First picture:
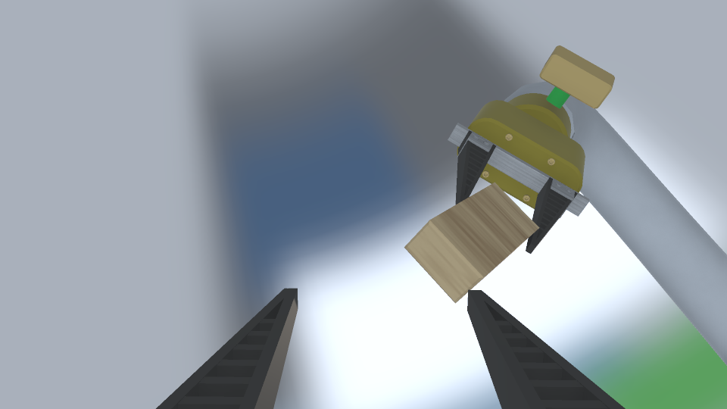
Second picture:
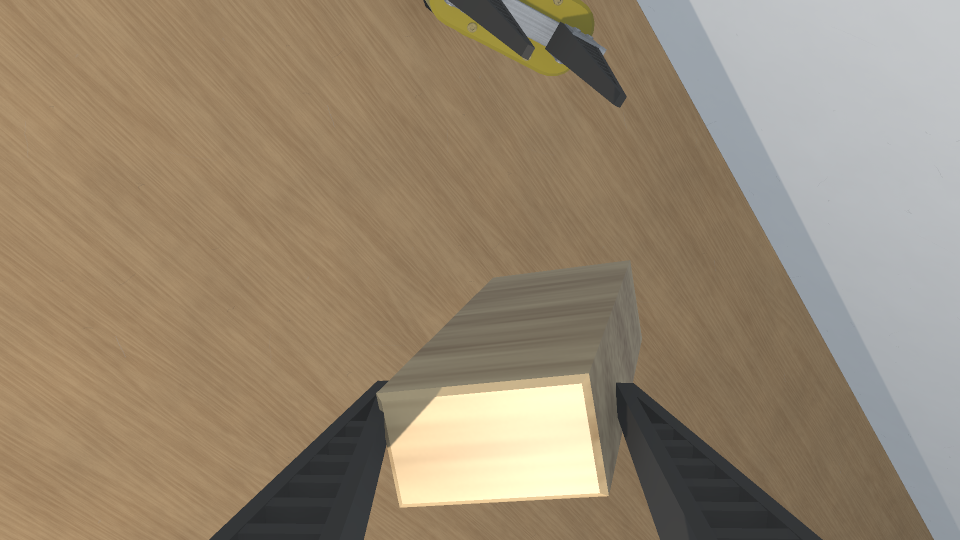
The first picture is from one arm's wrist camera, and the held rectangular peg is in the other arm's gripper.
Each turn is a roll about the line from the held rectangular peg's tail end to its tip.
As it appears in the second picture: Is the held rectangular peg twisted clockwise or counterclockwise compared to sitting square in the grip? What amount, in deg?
counterclockwise, 11 degrees
